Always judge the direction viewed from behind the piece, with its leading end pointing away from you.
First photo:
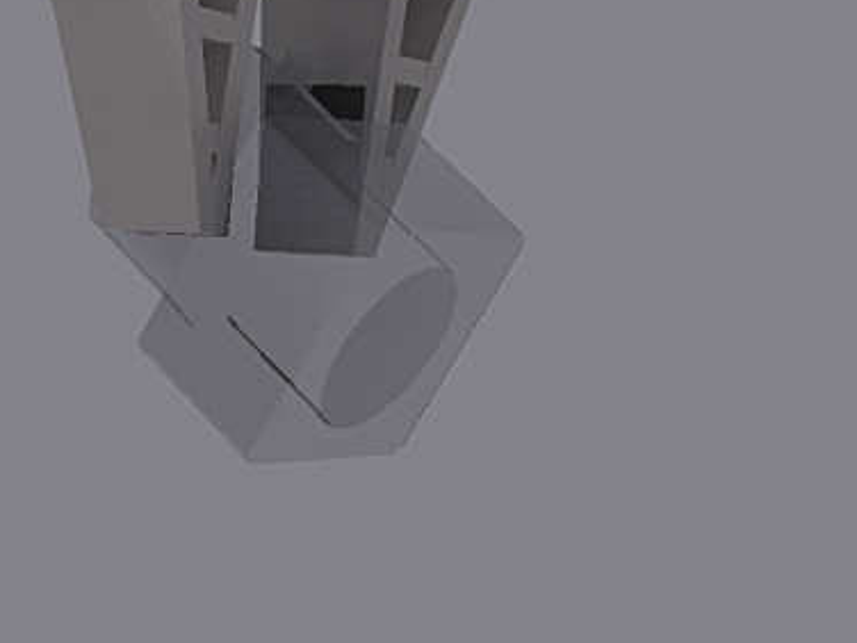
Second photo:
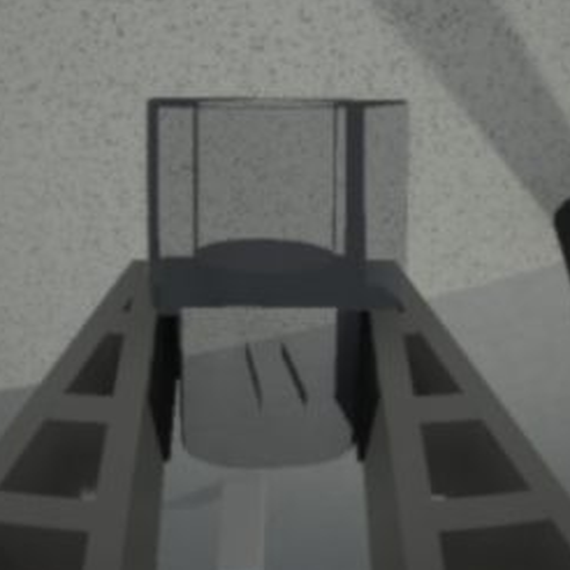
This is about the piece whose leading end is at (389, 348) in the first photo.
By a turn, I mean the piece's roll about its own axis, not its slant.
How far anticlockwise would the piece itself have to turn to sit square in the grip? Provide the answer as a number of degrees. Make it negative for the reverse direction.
6
